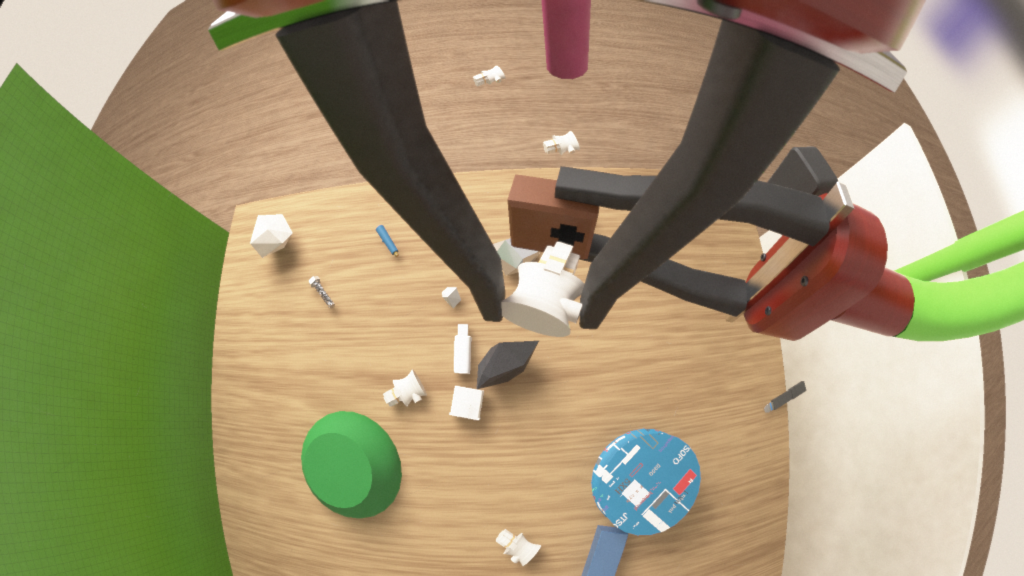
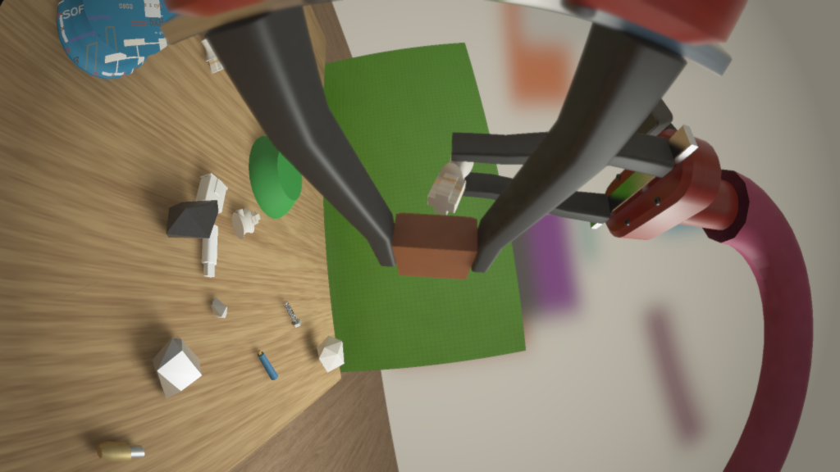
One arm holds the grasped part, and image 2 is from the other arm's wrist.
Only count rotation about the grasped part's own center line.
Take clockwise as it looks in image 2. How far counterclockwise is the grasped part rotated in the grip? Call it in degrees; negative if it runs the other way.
3
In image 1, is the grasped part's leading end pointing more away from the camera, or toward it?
away
